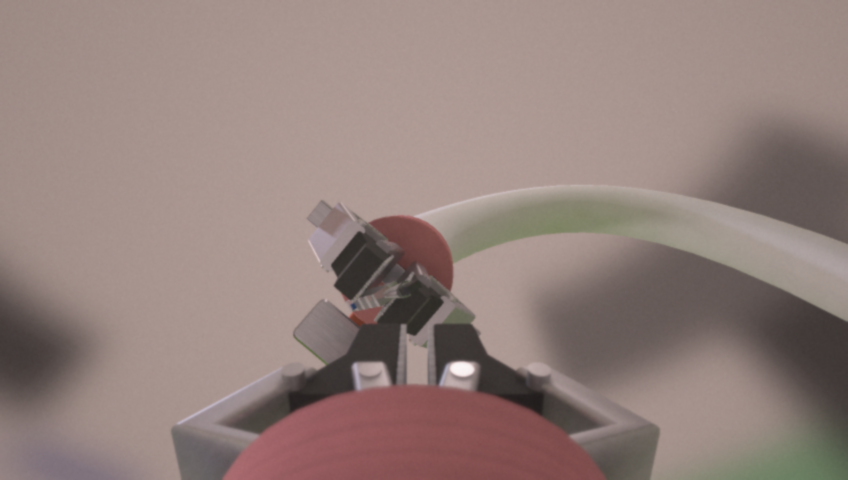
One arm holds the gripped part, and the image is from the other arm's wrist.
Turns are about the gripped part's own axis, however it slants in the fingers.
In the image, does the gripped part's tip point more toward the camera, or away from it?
Toward

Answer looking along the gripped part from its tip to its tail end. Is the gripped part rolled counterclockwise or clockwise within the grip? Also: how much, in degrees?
Clockwise, 18 deg

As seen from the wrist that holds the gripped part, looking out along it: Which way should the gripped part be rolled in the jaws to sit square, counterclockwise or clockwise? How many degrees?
Clockwise, 18 deg
